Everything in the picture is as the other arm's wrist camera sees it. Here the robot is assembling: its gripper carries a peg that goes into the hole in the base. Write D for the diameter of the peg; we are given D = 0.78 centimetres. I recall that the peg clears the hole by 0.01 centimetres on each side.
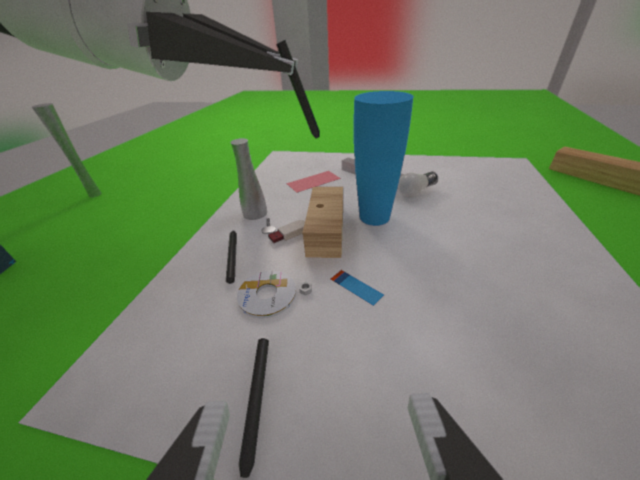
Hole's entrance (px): (320, 205)
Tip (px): (317, 137)
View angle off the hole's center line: 59 deg
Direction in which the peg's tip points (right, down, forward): [0.37, 0.77, 0.52]
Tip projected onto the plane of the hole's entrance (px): (321, 204)
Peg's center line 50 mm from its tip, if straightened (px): (313, 70)
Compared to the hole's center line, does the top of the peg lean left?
Yes
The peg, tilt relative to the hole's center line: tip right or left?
Right
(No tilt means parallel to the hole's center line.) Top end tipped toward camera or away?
away
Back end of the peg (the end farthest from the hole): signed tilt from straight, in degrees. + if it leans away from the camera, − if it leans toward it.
4°
